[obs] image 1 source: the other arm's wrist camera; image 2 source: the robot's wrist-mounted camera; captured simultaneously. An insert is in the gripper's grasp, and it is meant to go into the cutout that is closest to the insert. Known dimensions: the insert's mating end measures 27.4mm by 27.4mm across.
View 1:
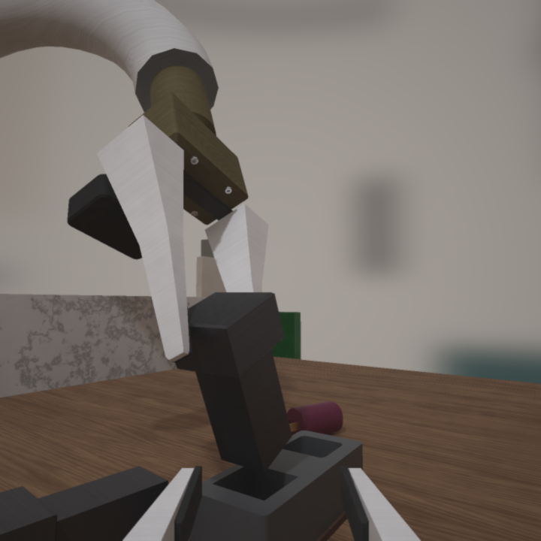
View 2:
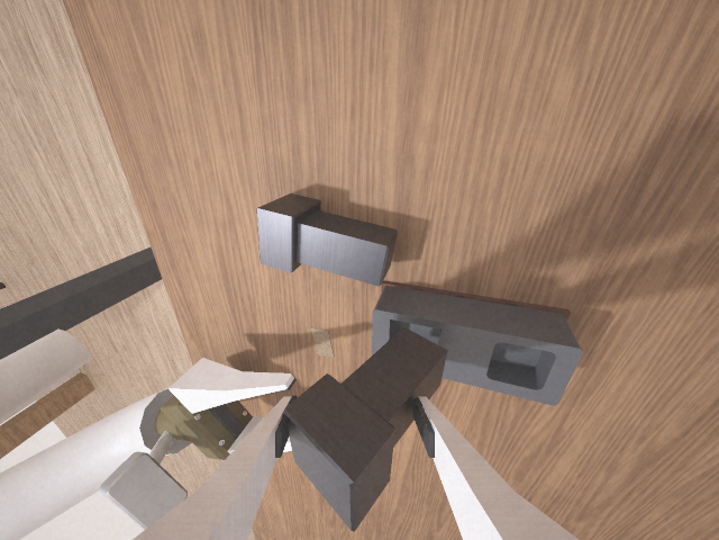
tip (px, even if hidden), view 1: (257, 449)
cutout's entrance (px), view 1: (256, 480)
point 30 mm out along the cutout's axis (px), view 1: (256, 419)
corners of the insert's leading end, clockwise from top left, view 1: (252, 430), (289, 438), (264, 472), (225, 460)
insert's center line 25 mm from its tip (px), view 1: (246, 409)
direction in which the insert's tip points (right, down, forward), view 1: [0.21, 0.94, 0.26]
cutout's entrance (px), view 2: (413, 343)
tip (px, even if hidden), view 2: (423, 354)
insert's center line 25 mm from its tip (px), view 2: (398, 381)
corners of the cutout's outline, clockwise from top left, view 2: (389, 319), (441, 329), (435, 366), (388, 355)
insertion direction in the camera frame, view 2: [0.33, -0.44, 0.83]
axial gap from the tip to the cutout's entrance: 0.012 m
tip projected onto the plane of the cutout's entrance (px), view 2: (425, 340)
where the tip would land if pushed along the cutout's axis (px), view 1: (257, 473)
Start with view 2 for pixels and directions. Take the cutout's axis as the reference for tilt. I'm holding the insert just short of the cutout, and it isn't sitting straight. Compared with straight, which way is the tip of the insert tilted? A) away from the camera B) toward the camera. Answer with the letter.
B
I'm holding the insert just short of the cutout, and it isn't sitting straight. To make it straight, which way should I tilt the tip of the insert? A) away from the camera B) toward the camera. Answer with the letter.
A
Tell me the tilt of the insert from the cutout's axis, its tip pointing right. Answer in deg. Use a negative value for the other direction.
23
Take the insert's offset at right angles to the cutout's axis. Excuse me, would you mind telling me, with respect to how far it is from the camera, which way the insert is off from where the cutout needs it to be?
Too near the camera
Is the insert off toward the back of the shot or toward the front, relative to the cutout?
Toward the front
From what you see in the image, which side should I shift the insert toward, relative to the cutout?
The left
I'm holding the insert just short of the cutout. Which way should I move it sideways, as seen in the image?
Left.
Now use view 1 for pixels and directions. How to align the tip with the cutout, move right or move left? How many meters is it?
0.001 m left
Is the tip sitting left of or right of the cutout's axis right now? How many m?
0.001 m right
